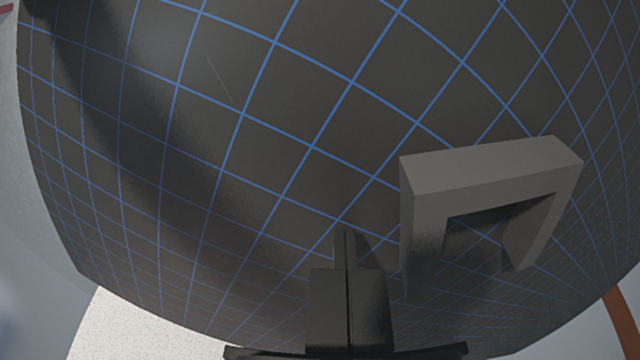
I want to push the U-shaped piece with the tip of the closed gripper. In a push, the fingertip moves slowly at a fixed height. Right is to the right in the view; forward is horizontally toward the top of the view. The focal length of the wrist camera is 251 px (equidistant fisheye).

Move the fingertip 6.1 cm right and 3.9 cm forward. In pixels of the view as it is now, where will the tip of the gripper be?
(470, 183)

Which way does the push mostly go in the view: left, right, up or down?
right

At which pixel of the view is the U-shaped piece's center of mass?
(489, 211)

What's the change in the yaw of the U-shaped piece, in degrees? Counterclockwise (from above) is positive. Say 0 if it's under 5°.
-16
